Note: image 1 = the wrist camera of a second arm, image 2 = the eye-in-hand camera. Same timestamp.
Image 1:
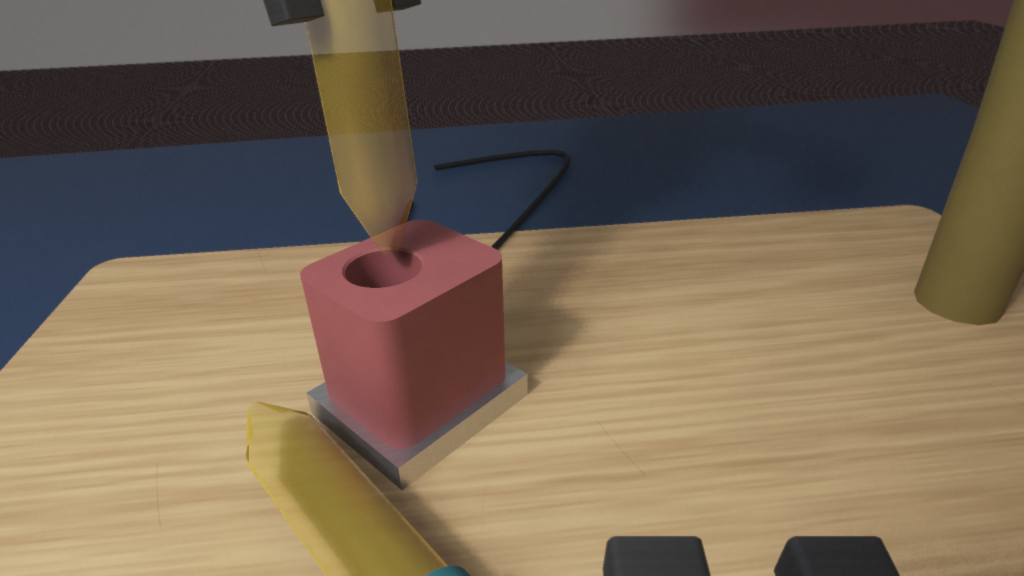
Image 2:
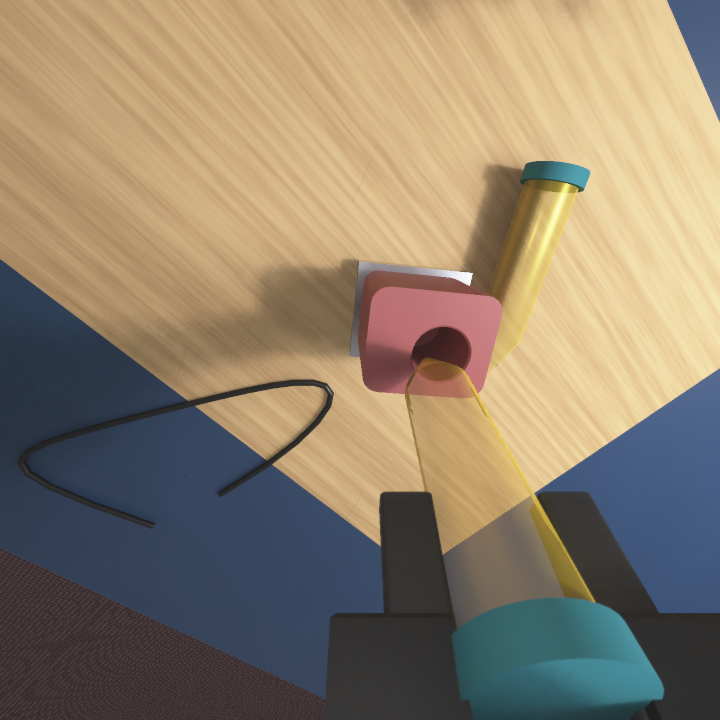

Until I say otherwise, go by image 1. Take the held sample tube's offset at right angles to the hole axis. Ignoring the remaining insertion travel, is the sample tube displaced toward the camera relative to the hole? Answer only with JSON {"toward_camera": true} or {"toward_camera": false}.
{"toward_camera": false}
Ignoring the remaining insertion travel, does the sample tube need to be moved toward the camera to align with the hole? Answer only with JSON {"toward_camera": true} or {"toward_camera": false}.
{"toward_camera": true}
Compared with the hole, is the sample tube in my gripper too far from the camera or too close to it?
It's too far from the camera.
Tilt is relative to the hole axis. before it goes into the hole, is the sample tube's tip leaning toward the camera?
yes
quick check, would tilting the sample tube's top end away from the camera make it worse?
yes
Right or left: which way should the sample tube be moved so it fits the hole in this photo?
left
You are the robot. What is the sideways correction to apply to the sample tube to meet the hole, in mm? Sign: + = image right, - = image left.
-3.3 mm
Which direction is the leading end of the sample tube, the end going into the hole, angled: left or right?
right
